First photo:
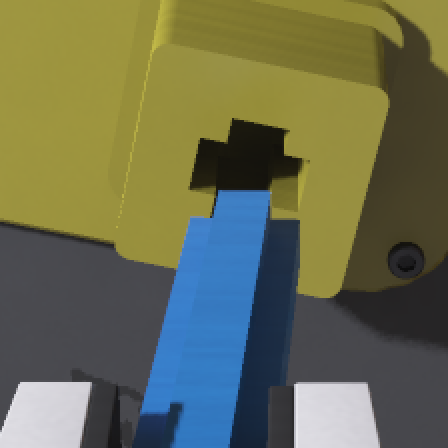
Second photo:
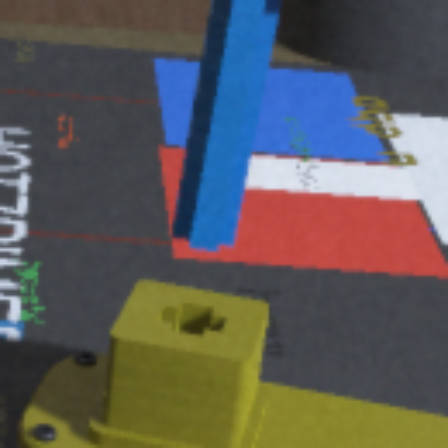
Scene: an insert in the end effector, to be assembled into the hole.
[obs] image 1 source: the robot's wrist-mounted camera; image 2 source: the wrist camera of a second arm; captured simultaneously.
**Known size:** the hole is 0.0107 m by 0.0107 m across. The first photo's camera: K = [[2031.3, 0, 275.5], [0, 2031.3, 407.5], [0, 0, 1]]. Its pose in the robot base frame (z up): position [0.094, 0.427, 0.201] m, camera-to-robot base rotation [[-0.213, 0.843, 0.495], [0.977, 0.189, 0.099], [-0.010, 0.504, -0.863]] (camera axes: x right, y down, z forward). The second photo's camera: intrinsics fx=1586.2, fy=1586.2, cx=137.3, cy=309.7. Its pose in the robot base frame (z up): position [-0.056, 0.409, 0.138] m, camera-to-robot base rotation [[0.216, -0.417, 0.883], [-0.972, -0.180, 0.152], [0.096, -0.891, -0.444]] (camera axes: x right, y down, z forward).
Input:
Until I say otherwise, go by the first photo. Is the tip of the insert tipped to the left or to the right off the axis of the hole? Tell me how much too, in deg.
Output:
3° right
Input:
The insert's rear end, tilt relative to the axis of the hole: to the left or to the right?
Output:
Left
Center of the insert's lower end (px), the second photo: (202, 235)
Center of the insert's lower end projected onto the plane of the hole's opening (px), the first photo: (248, 175)
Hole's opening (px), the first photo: (249, 175)
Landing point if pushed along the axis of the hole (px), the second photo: (192, 318)
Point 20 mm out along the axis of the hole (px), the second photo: (206, 204)
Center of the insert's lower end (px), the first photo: (245, 242)
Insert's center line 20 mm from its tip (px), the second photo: (224, 119)
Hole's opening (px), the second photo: (192, 318)
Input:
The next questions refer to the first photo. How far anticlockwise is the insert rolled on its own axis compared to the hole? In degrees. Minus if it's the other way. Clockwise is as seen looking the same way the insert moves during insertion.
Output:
12
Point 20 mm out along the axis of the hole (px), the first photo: (244, 268)
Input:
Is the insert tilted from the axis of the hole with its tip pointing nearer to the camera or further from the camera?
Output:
Further
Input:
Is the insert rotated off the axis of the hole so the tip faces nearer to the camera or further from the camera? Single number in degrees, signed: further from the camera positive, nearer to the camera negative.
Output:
3
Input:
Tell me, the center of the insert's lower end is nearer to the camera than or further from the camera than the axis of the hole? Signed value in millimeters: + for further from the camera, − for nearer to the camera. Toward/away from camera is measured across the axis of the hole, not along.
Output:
0.0
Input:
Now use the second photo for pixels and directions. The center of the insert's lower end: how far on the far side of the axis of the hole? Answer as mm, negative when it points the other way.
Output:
0.0
